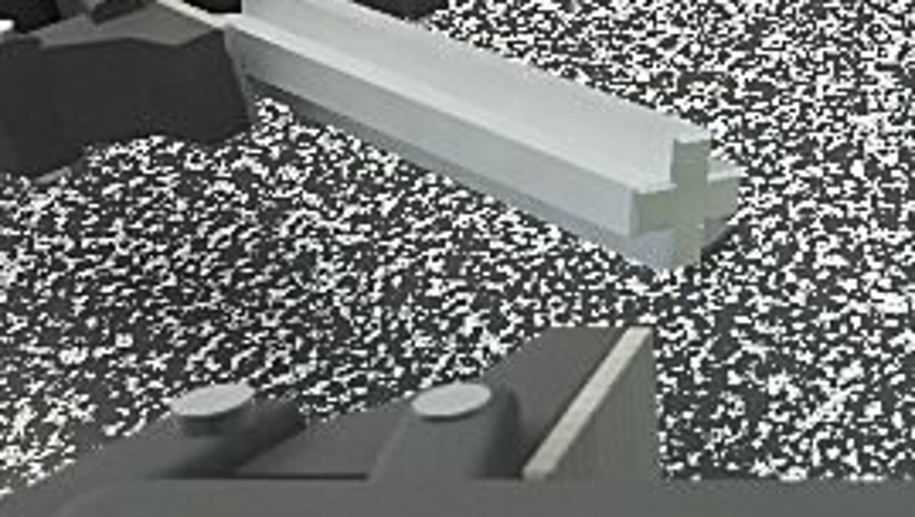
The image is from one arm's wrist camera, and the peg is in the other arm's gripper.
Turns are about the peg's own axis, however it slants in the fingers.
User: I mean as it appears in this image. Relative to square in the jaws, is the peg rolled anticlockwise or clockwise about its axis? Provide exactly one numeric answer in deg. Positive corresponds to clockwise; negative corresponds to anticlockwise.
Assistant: +19.0
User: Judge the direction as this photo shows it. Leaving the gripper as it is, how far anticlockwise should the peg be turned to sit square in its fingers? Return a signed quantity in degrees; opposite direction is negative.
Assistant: +19.0
